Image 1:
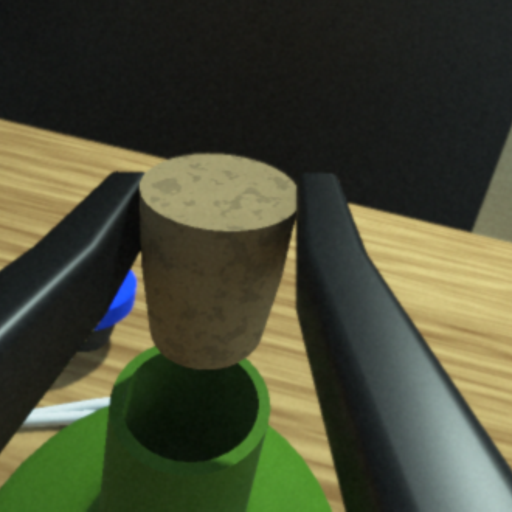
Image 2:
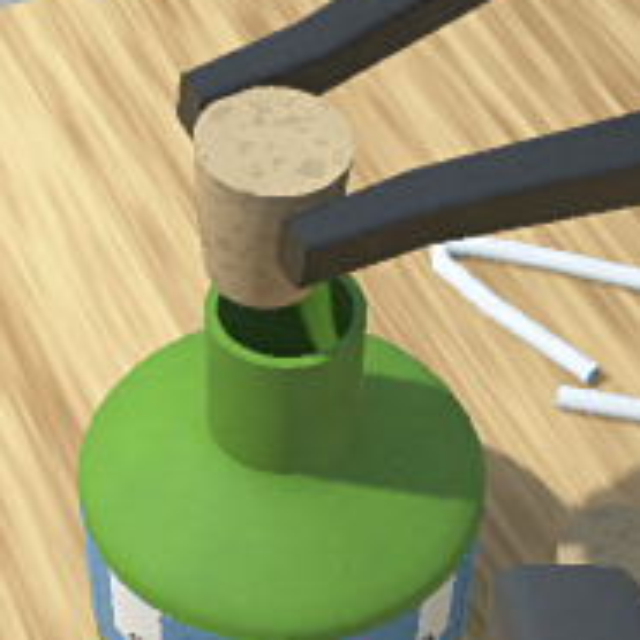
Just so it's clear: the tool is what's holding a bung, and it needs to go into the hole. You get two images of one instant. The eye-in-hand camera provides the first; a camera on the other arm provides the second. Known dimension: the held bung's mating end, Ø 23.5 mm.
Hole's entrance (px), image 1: (192, 397)
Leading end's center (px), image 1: (207, 324)
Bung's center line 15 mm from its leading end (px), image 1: (214, 253)
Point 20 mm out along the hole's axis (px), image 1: (208, 306)
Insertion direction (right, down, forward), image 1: [-0.19, 0.92, 0.34]
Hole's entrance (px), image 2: (285, 307)
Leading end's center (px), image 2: (263, 263)
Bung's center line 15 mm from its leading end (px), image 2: (268, 199)
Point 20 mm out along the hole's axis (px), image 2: (287, 222)
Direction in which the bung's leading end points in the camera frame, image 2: [-0.05, 0.61, 0.79]
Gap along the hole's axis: 12.5 mm
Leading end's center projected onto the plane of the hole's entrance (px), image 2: (263, 316)
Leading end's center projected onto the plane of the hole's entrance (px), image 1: (198, 377)
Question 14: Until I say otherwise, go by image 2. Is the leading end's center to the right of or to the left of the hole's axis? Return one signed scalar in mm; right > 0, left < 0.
-3.8
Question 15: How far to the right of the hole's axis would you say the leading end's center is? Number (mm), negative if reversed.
-3.8
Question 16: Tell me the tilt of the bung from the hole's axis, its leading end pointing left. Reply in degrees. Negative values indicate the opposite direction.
2.8
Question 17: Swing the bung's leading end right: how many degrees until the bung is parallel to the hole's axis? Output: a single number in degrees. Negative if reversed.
2.8
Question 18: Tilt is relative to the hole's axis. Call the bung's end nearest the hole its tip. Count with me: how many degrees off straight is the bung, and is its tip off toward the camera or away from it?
2.0 degrees, away from the camera.
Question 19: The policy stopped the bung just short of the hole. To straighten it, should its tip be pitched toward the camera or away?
Its tip should be pitched toward the camera.
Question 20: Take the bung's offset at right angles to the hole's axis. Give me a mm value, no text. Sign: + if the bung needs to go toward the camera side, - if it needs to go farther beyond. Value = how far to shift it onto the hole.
-2.2
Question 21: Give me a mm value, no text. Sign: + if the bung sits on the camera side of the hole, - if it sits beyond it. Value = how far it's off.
2.2
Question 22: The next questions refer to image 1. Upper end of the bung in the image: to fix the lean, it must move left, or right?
right
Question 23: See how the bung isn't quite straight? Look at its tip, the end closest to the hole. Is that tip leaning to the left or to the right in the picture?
Right
